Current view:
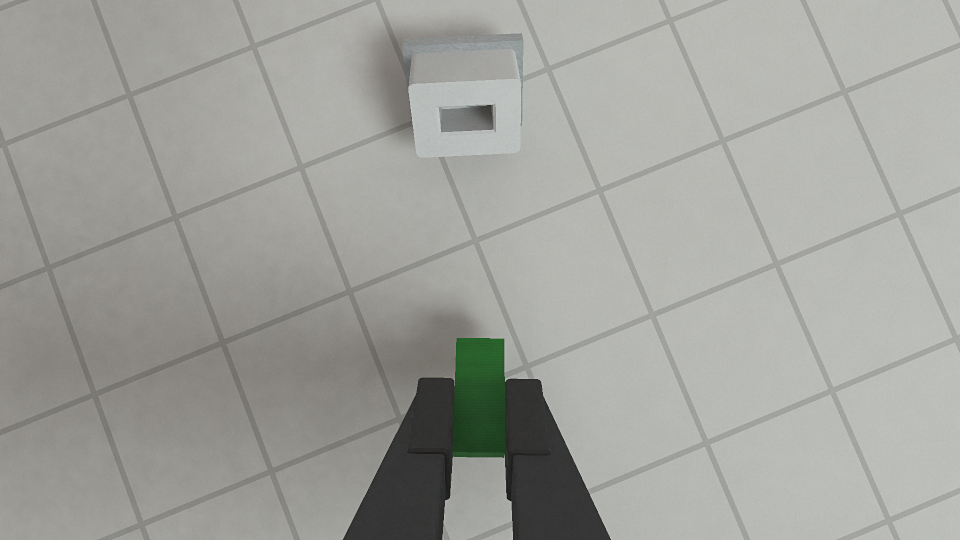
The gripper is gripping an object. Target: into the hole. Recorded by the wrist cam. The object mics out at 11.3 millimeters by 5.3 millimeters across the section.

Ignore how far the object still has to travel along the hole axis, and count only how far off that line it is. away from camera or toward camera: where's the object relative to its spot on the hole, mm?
away from camera, 41 mm
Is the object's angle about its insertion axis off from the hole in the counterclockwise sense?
No.
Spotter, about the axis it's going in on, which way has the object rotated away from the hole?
Clockwise
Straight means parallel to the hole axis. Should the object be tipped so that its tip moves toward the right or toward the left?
Its tip should move toward the left.
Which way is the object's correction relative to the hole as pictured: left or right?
Left
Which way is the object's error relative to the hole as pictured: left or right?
Right
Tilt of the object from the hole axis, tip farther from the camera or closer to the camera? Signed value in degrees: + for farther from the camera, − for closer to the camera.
-18
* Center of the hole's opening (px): (466, 120)
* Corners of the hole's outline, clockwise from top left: (438, 108), (493, 106), (493, 130), (441, 133)
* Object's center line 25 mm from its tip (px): (478, 449)
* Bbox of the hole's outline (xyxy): [438, 106, 493, 133]
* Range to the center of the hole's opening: 14.2 cm
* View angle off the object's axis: 68 deg
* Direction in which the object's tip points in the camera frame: [0.01, -0.88, 0.48]
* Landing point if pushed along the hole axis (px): (475, 252)
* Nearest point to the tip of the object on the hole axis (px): (470, 205)
